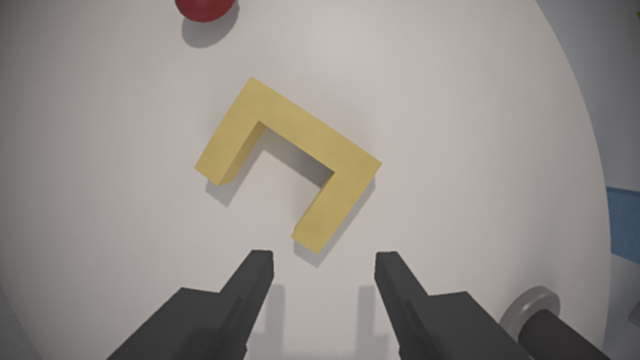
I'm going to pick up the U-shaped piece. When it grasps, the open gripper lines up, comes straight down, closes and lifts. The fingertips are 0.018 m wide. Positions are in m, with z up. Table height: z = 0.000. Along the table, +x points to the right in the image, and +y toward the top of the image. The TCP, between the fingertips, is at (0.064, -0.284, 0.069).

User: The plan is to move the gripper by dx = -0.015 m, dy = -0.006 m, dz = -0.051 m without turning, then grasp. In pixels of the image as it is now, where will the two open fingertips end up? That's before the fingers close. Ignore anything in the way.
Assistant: (267, 244) and (342, 245)

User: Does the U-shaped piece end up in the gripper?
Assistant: No

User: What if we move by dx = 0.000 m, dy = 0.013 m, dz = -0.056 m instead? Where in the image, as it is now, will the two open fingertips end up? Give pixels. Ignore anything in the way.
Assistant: (287, 218) and (362, 219)

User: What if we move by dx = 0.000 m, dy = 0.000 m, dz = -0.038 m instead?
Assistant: (284, 242) and (365, 243)

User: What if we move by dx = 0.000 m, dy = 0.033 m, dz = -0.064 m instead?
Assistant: (288, 189) and (361, 190)

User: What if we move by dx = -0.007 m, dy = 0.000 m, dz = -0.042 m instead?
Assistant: (275, 240) and (354, 241)

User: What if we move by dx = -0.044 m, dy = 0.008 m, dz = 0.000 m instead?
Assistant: (200, 247) and (294, 253)

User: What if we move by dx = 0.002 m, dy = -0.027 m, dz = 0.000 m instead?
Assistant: (280, 306) and (375, 307)
